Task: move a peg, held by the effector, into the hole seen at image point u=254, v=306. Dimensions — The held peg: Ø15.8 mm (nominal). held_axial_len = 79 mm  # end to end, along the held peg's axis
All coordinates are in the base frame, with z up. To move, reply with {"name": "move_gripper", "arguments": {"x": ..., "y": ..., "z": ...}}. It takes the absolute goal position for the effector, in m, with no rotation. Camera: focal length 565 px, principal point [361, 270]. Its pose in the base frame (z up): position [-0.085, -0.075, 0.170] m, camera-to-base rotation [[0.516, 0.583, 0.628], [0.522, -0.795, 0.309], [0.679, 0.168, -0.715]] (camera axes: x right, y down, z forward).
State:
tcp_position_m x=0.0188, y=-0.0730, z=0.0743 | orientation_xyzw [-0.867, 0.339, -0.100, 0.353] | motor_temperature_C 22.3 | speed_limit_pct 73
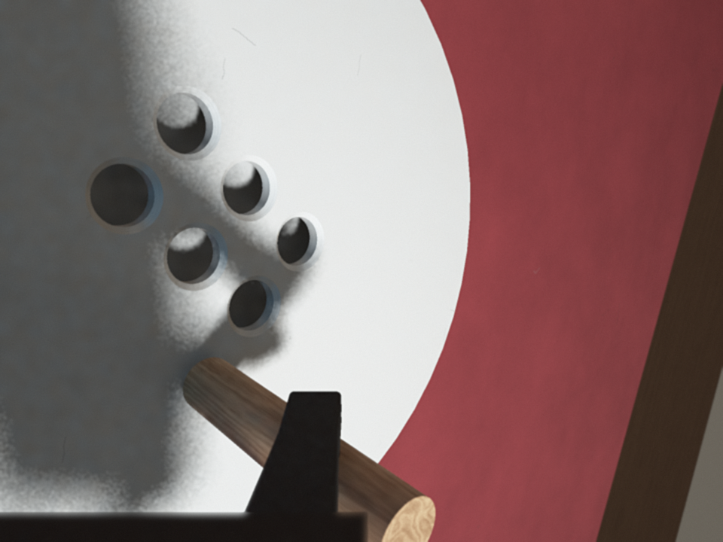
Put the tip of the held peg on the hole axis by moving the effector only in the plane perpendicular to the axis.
{"name": "move_gripper", "arguments": {"x": 0.0190, "y": -0.0465, "z": 0.0743}}
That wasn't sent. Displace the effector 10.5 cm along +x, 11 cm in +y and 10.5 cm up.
{"name": "move_gripper", "arguments": {"x": 0.1238, "y": 0.0370, "z": 0.1793}}
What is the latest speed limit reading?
73%
